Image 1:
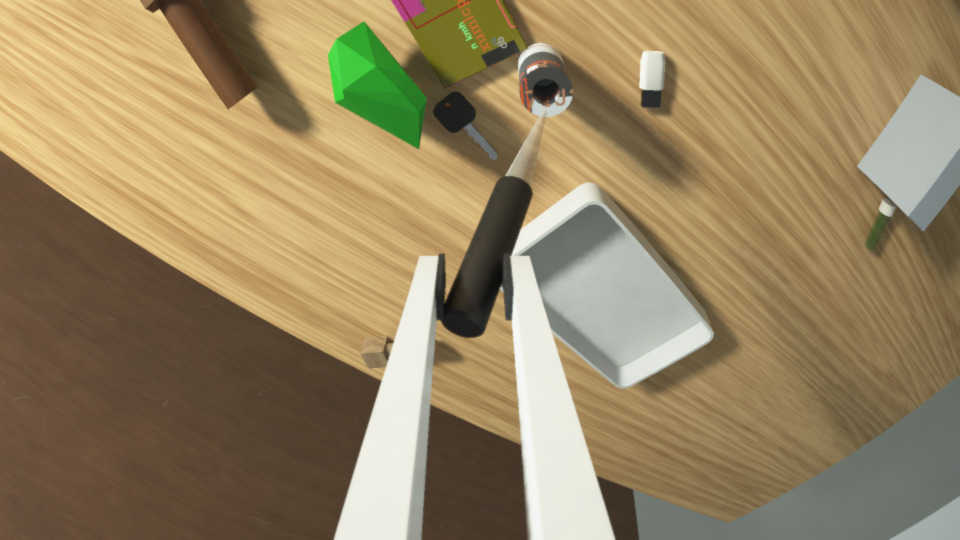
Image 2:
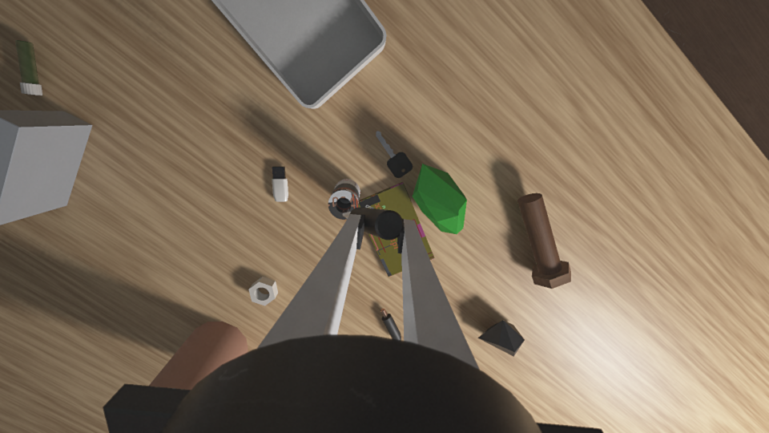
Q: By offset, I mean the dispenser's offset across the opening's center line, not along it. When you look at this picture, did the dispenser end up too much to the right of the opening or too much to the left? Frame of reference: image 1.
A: left
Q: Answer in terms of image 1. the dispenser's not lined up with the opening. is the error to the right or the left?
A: to the left
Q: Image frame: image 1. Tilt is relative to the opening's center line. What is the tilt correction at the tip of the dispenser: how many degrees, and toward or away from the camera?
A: 11.0° away from the camera
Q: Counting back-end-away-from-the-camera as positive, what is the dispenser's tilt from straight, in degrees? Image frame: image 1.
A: 11.0 degrees
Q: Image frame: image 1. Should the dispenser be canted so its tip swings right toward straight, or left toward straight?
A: Left
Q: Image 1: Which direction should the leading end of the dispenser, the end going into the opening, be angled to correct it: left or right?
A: left
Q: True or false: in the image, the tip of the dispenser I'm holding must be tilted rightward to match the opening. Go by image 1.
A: False
